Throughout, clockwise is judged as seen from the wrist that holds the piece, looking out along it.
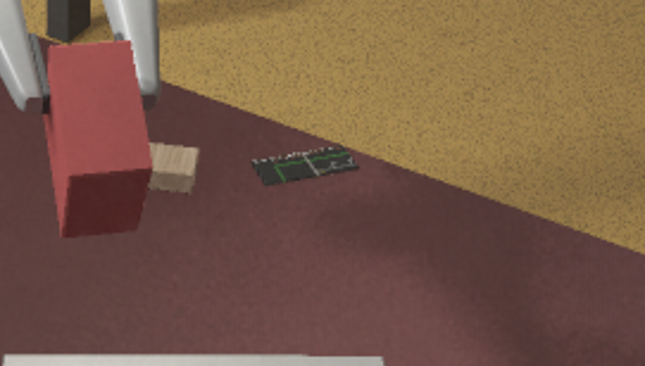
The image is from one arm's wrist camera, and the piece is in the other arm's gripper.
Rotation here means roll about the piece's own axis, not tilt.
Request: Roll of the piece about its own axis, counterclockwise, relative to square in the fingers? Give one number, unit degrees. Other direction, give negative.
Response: -6.8

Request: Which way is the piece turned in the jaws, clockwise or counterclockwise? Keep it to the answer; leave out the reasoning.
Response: clockwise
